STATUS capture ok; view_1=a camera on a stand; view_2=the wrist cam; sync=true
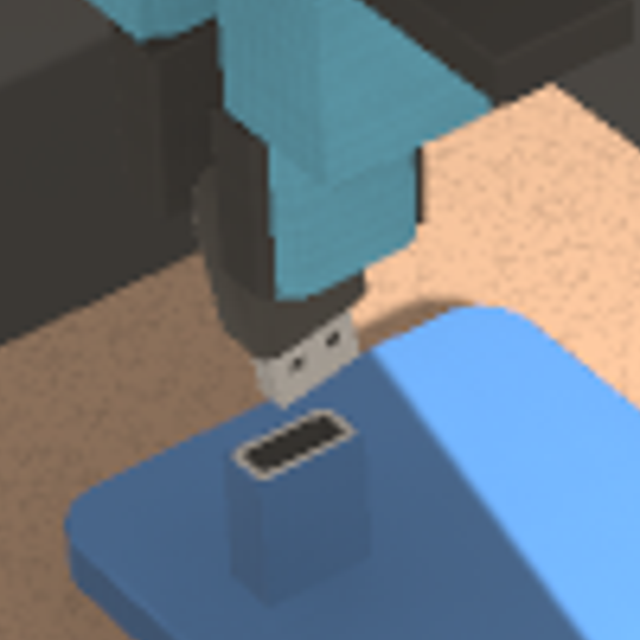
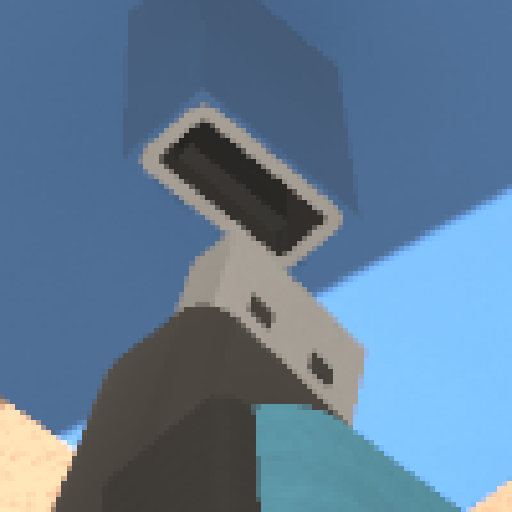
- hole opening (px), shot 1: (293, 443)
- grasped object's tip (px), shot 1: (310, 372)
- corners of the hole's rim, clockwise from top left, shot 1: (240, 454), (323, 413), (346, 432), (263, 474)
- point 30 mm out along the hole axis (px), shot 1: (280, 243)
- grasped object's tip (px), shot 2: (280, 304)
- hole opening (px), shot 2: (242, 188)
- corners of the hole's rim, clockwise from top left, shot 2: (155, 159), (203, 117), (328, 218), (280, 257)
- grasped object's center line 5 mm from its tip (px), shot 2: (267, 352)
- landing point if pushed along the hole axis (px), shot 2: (273, 214)
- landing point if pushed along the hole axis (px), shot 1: (314, 433)
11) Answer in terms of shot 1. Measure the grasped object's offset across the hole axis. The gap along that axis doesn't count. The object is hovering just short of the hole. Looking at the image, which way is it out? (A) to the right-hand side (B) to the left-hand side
A
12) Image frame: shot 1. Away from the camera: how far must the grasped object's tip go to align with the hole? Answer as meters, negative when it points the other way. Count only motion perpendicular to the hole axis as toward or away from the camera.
-0.002
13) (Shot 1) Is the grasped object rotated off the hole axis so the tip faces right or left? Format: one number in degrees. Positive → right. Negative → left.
6.8
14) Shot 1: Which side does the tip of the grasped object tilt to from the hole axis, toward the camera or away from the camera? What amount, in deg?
away, 11.2°
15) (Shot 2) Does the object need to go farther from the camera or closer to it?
Closer to the camera, by 2 mm.
